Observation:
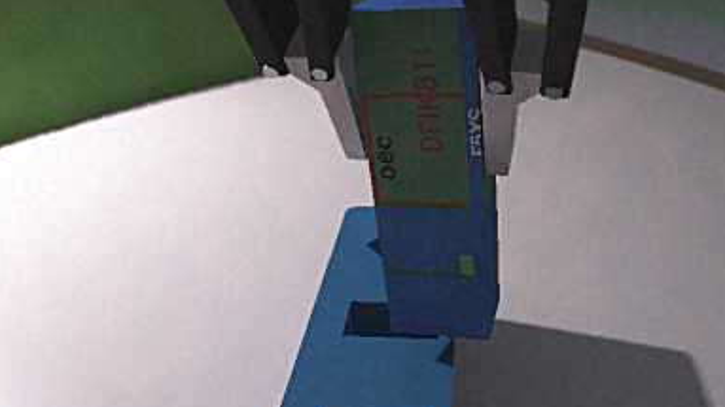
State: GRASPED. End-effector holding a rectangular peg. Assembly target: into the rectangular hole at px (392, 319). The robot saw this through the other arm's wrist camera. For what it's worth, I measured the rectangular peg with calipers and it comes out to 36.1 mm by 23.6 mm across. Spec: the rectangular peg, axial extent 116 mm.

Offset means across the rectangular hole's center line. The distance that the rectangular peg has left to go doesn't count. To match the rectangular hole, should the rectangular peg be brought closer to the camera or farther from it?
Farther
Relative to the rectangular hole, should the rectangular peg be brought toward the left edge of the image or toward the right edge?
It should be brought toward the left edge.
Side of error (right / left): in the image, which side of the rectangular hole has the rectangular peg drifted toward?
Right
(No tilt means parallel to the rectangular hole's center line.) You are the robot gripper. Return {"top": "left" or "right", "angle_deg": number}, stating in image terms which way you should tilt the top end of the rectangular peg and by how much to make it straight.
{"top": "right", "angle_deg": 5}
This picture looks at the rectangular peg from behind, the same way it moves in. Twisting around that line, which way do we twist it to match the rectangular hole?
Counterclockwise.
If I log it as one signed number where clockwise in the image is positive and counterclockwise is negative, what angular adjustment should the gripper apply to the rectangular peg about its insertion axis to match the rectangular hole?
-11°
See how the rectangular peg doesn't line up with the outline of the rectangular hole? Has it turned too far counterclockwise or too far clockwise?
clockwise
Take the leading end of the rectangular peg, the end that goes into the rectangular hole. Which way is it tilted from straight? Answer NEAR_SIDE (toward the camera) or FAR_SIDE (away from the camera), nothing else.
FAR_SIDE
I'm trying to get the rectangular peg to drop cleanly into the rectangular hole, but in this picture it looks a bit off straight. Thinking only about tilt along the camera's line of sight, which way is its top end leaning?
Toward the camera
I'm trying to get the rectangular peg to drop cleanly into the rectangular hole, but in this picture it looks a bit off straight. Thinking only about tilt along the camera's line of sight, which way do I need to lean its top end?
Away from the camera
